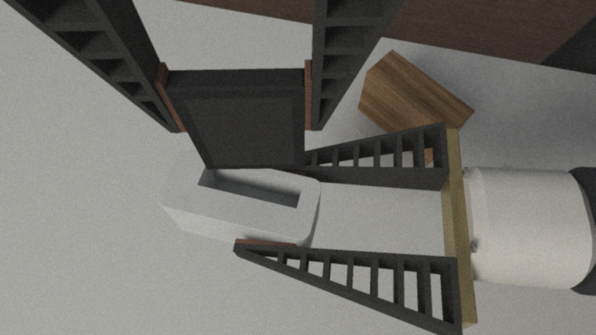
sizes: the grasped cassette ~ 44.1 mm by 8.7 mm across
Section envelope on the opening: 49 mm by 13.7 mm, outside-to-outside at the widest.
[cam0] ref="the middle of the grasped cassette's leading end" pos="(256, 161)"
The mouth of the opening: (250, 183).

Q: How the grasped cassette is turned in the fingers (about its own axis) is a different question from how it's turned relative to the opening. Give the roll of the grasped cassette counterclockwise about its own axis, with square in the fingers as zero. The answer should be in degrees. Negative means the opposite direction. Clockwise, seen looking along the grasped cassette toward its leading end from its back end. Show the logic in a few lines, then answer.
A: Across its leading end, its midline runs from (210, 161) to (302, 160)
Square in the fingers, that would run from (210, 161) to (302, 160)
So it's rolled about 0°
So: 0

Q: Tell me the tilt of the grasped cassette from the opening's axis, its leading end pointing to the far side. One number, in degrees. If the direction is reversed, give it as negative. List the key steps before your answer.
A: Leading end at (256, 161)
50 mm back along its center line: (239, 94)
If it were straight, that would be at (240, 89)
The difference has a component of 4.1 px to the near side
At about 2.3 px/mm, that's 4.1 / 2.3 = 1.8 mm
Its back end leans asin(1.8 / 50) = 2° that way, so its leading end points to the far side
So: 2

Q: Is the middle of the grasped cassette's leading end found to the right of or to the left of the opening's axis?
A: Right

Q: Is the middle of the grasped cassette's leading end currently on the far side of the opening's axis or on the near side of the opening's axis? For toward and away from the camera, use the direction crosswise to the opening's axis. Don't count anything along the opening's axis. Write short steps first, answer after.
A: Leading end at (256, 161), opening at (250, 183)
Gap along the axis ≈ 10.8 mm
Pushed straight in, it lands at (259, 172)
Its miss has a component of 9.2 px to the far side
Scale that way ≈ 1.84 px/mm
Offset = 9.2 / 1.84 = 5.0 mm
So: Far side

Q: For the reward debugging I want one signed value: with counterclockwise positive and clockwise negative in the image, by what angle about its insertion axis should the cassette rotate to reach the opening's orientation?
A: -15°

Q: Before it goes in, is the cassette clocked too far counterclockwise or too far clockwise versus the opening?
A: counterclockwise

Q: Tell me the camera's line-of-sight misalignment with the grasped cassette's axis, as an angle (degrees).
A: 28°
